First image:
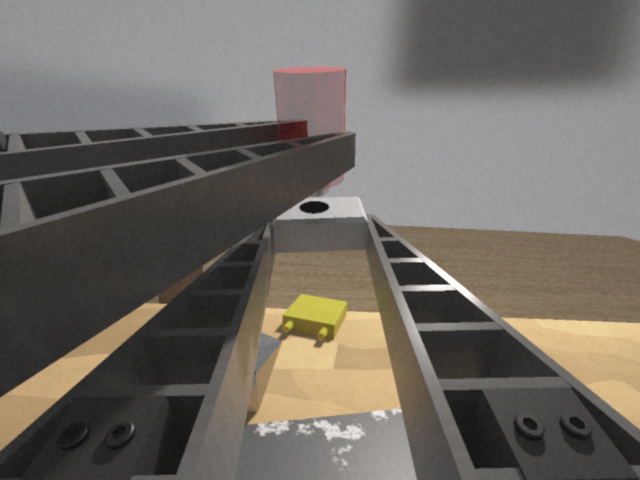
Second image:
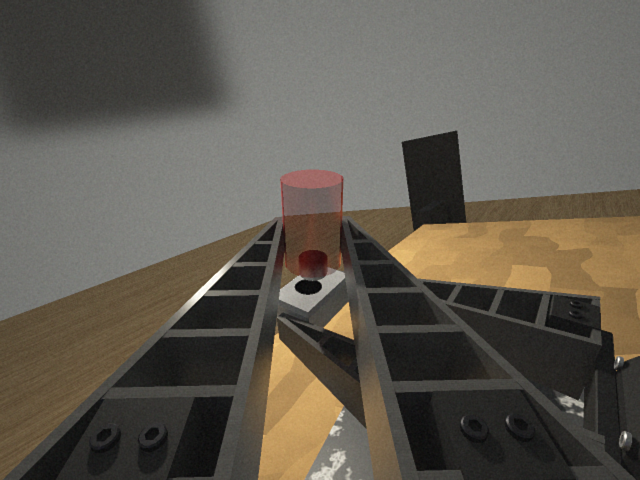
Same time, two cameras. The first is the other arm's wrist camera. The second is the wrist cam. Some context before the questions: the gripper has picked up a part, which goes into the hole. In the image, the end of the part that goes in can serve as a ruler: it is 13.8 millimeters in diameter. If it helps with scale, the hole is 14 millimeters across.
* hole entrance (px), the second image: (308, 286)
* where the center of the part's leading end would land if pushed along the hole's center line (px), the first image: (314, 209)
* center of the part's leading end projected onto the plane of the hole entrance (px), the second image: (313, 288)
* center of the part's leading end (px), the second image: (313, 273)

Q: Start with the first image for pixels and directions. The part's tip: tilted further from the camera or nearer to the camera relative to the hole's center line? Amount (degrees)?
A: 0 degrees
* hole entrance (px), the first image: (314, 207)
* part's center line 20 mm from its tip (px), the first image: (312, 145)
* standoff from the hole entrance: 9 mm
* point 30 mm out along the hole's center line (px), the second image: (307, 233)
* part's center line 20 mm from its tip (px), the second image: (312, 236)
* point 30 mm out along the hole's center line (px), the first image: (312, 141)

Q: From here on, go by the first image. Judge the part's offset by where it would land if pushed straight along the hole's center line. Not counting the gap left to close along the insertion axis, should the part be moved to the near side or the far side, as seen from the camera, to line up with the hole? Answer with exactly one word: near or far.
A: far

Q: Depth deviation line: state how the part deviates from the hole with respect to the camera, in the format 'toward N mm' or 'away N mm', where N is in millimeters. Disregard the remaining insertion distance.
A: toward 3 mm
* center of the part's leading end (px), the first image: (313, 191)
